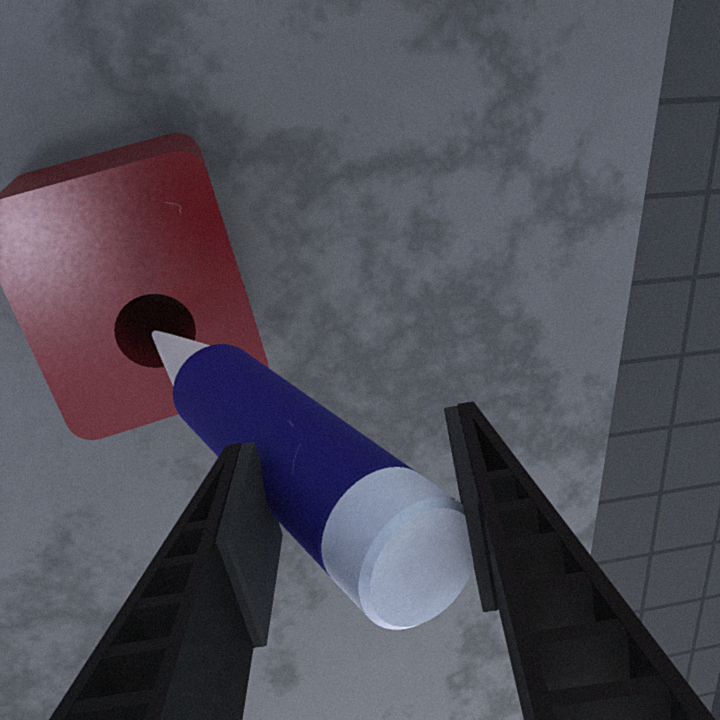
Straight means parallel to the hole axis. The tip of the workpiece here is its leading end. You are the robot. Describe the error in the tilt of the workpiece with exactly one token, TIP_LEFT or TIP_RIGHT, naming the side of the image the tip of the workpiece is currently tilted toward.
TIP_LEFT
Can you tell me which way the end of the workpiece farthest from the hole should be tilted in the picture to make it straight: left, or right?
Left
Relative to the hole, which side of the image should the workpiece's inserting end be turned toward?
Right
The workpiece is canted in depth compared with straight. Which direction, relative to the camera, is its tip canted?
Away from the camera
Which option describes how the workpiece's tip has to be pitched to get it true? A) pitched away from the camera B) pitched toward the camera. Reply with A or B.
B
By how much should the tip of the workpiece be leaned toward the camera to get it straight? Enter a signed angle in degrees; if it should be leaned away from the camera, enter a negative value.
6°
